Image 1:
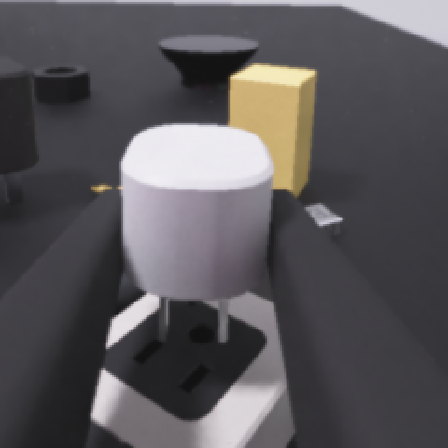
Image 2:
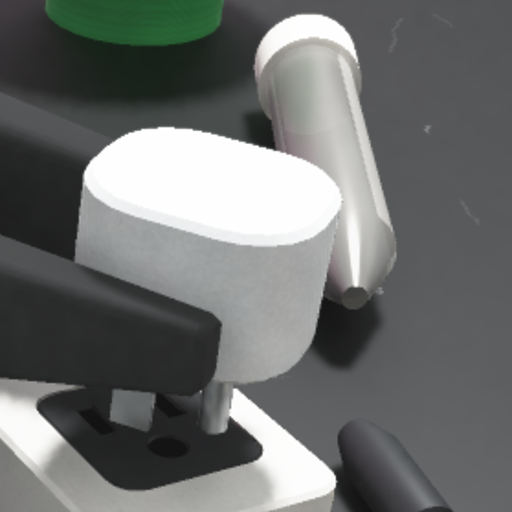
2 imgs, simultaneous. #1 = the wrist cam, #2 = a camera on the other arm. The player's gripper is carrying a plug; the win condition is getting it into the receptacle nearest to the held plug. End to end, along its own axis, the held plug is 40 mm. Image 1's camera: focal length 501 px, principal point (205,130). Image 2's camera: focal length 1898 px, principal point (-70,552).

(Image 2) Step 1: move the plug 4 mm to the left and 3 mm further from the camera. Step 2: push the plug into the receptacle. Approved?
No. Twist the plug 36 degrees clockwise, as seen from its back end. Then make that move, and push it straight in.
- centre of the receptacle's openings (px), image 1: (186,348)
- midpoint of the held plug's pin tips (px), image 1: (193,317)
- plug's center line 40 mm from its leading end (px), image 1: (198,150)
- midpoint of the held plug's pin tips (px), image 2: (176,416)
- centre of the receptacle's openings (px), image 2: (148,427)
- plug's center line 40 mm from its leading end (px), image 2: (213,181)
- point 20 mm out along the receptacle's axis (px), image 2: (161,315)
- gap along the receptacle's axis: 4 mm
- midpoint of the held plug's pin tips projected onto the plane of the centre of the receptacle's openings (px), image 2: (173,439)
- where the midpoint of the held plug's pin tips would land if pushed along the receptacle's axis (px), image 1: (193,333)
